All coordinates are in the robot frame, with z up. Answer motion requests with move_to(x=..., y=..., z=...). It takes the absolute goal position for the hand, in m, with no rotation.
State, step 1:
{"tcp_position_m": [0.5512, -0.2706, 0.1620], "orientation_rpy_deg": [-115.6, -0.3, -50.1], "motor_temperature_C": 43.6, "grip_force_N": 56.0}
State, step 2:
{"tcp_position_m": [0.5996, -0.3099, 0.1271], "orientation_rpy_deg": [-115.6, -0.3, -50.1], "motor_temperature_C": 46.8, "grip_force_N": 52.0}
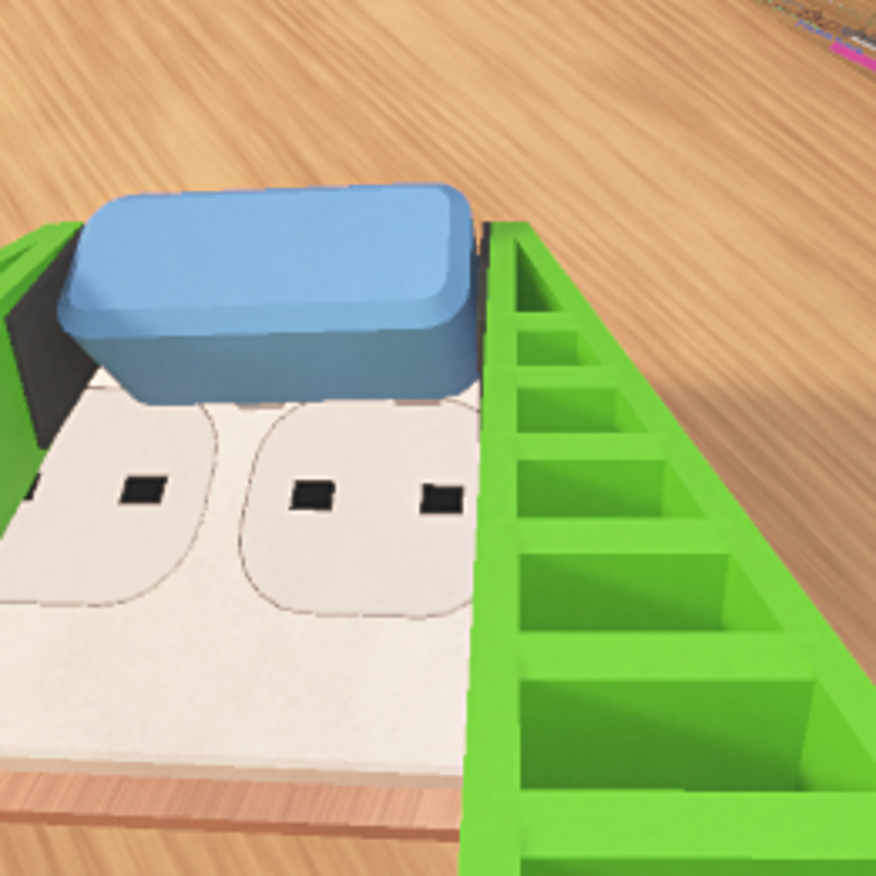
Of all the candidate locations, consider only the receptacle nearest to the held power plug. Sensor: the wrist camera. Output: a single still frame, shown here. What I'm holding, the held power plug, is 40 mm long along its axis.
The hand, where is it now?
[0.5996, -0.3099, 0.1271]
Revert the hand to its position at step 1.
move_to(x=0.5512, y=-0.2706, z=0.1620)
